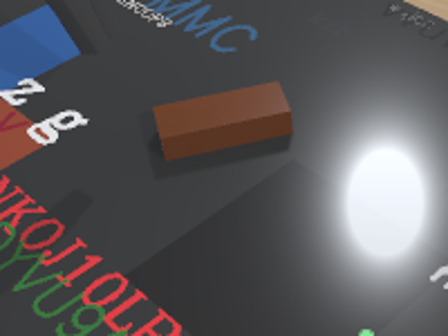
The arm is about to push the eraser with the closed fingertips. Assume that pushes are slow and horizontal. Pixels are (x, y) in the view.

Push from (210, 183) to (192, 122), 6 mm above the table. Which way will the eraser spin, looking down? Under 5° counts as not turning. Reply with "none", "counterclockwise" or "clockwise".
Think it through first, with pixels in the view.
In the view, it goes mostly up.
The center of mass is at (223, 120).
The push's line passes left of the center of mass.
Pushing up, left of the center of mass, turns it clockwise.
Answer: clockwise
